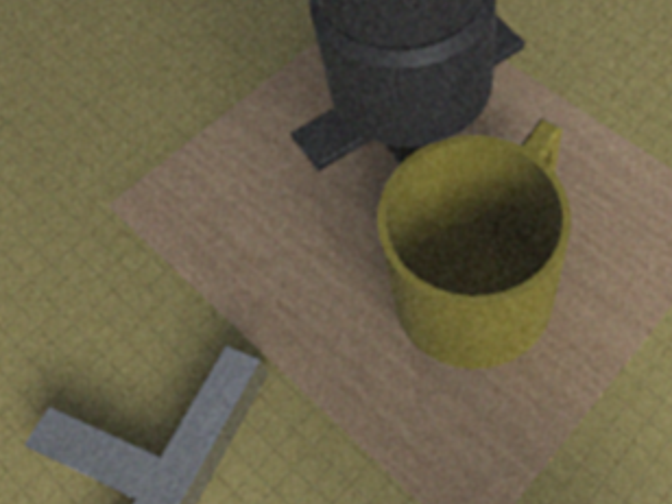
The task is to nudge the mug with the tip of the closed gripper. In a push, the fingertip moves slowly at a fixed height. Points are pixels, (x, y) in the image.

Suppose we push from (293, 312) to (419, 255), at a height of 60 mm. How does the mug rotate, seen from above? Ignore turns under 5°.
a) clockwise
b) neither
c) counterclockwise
b
